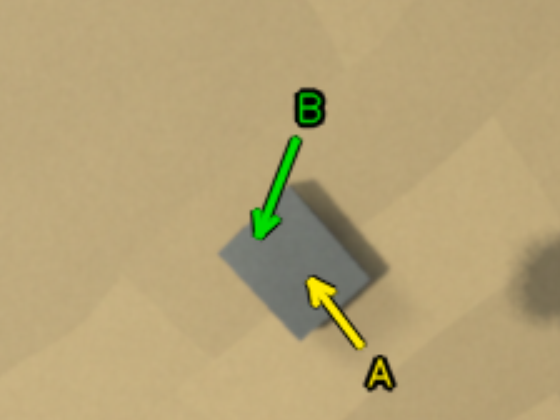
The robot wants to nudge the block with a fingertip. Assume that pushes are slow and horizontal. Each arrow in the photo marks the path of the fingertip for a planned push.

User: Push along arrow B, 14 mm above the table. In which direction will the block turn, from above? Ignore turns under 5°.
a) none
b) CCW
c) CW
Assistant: b
